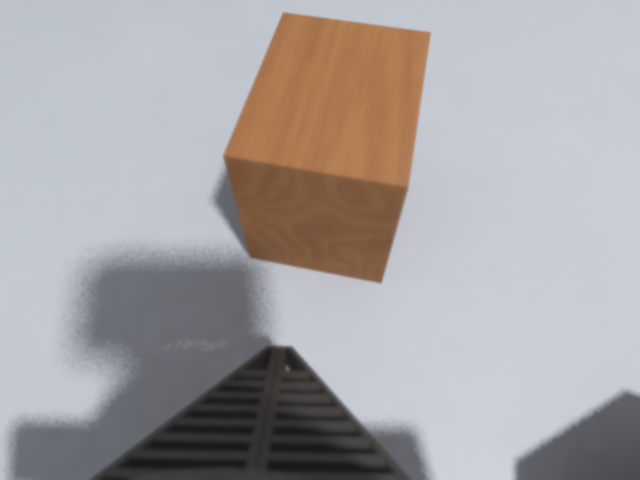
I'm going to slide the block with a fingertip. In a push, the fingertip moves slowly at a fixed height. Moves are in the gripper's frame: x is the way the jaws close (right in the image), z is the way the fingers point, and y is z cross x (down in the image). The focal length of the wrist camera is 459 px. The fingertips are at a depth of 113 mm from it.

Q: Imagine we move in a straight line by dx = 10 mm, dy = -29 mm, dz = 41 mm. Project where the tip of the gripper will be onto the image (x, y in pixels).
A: (323, 191)

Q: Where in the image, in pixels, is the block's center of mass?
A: (334, 153)

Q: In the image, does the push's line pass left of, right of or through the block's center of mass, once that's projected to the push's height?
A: Through it

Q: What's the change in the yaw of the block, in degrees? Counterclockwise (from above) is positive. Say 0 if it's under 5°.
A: 0

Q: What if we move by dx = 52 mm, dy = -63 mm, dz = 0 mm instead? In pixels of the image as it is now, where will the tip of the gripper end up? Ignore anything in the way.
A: (545, 91)

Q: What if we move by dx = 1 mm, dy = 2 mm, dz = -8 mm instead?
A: (282, 383)
